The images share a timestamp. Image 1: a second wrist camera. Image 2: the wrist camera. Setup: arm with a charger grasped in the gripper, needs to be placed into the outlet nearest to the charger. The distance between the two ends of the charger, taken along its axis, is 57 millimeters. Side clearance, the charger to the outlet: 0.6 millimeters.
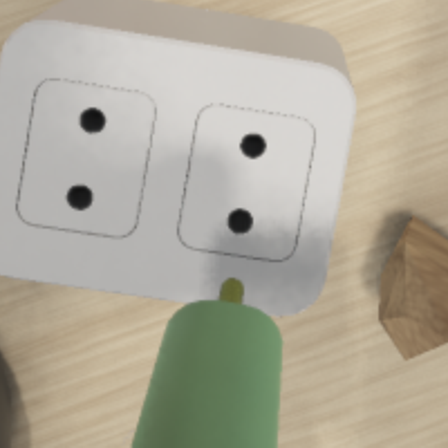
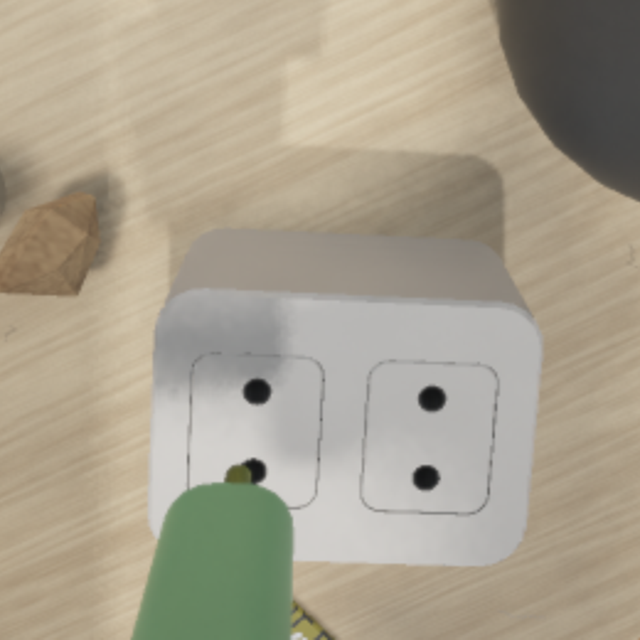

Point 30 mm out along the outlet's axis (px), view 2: (239, 541)
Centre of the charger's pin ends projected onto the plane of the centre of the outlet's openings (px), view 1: (240, 221)
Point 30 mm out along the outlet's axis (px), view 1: (236, 258)

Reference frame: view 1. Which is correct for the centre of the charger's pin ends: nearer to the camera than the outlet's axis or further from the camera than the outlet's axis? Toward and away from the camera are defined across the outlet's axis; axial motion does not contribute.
Further
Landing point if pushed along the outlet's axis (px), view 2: (256, 392)
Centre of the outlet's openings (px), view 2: (255, 431)
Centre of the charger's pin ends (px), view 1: (224, 334)
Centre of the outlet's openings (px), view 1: (246, 183)
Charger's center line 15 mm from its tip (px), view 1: (212, 405)
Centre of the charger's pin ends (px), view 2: (235, 529)
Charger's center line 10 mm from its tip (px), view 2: (228, 576)

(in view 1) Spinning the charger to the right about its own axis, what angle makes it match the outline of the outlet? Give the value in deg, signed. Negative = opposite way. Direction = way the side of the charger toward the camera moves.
0.0

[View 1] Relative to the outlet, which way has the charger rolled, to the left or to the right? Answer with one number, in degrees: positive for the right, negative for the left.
0.0

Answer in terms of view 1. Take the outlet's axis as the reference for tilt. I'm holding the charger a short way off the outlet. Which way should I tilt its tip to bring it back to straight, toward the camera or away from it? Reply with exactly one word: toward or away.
away

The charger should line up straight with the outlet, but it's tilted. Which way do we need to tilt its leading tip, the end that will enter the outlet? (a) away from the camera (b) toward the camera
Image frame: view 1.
a
